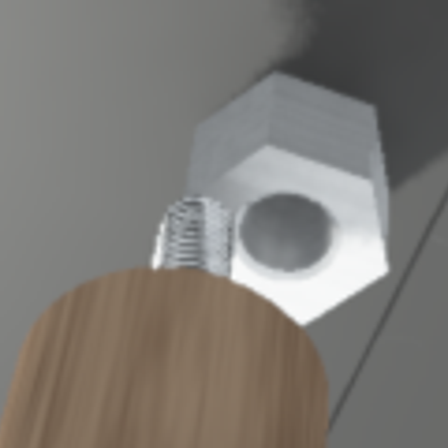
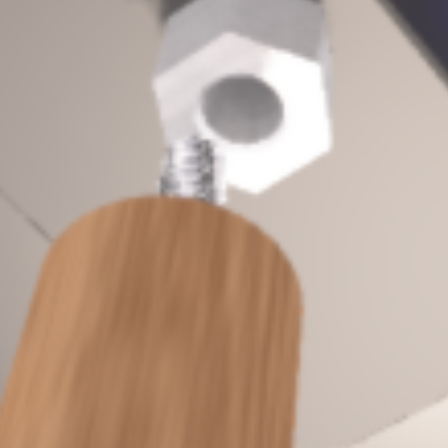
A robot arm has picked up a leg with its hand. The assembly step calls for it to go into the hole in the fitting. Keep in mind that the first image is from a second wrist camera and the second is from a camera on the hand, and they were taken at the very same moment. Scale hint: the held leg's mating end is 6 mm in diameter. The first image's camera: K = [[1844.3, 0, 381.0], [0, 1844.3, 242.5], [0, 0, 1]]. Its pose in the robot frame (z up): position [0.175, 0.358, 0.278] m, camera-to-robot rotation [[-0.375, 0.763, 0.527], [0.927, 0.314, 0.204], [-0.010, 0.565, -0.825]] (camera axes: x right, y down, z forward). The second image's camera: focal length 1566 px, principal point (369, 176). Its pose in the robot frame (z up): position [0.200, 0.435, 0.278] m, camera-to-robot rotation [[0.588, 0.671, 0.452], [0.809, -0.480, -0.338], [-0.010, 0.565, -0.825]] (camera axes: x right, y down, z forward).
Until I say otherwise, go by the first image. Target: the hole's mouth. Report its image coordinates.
(286, 237)
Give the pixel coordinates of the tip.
(200, 226)
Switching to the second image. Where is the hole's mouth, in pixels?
(242, 114)
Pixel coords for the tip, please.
(196, 161)
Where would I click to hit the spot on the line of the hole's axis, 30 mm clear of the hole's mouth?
(211, 328)
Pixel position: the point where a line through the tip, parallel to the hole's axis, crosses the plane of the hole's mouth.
(196, 160)
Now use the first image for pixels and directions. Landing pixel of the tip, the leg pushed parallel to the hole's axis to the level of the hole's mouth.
(200, 225)
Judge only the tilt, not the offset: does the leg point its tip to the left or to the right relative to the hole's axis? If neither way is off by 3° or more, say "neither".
neither
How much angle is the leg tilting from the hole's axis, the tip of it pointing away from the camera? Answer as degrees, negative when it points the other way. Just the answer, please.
0
